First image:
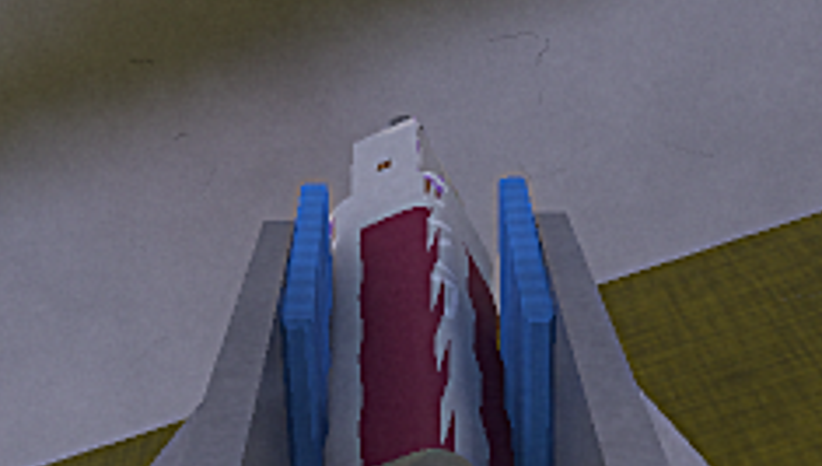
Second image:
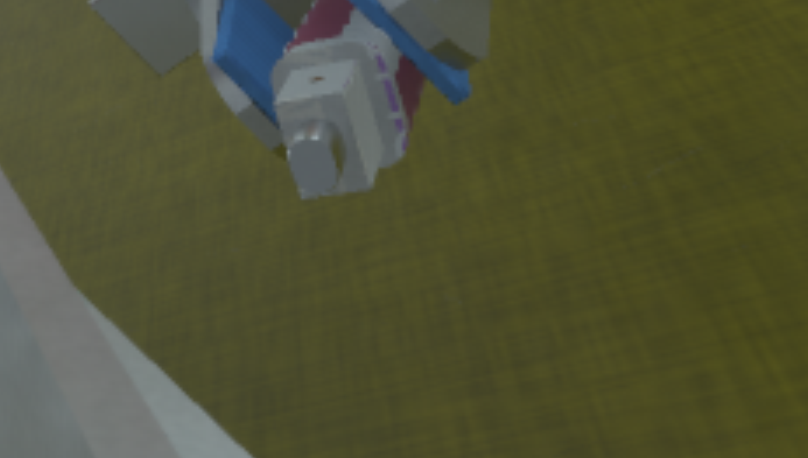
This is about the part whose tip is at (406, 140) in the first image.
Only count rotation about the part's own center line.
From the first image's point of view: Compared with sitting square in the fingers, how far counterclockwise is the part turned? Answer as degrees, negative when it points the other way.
+25
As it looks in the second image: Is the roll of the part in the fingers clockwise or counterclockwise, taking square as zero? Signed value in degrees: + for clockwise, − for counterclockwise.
+25
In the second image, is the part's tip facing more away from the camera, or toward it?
toward
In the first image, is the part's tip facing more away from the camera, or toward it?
away
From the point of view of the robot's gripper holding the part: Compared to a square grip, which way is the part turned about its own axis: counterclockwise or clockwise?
counterclockwise
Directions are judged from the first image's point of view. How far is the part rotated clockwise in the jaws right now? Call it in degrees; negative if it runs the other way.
-25
